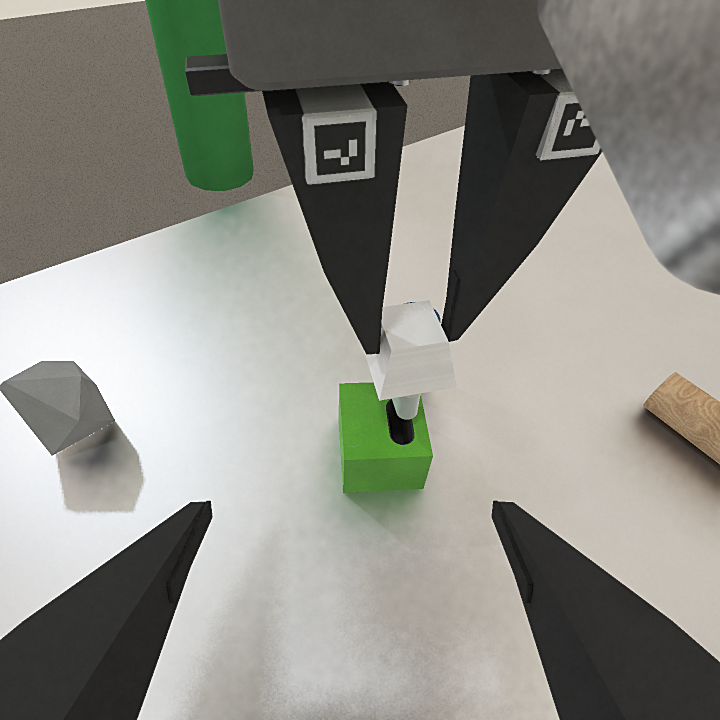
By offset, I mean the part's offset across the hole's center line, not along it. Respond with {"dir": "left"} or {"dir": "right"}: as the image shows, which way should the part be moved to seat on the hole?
{"dir": "right"}

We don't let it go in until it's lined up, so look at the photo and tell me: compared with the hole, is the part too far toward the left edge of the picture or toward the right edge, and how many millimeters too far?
Toward the left edge, 0.8 mm

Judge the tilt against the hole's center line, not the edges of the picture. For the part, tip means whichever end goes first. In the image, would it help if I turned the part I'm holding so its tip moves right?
No

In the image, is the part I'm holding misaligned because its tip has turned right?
Yes

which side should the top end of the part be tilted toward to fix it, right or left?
right

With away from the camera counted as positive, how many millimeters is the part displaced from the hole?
5.4 mm

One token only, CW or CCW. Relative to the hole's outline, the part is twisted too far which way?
CCW

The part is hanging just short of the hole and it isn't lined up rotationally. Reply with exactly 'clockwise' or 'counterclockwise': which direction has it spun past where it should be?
counterclockwise

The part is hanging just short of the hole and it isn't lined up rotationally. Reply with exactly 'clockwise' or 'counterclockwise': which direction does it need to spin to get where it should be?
clockwise
